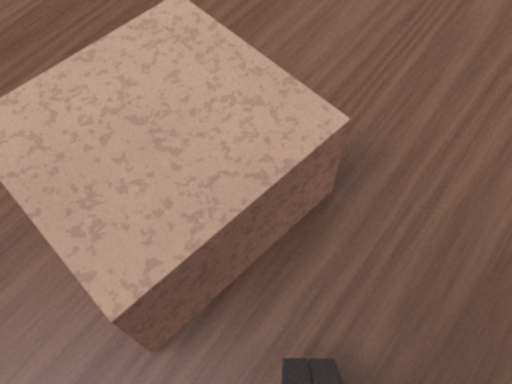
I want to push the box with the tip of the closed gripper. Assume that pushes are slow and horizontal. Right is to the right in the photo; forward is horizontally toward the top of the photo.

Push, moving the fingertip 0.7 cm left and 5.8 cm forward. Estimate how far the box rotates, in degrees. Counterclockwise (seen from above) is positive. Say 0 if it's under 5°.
19
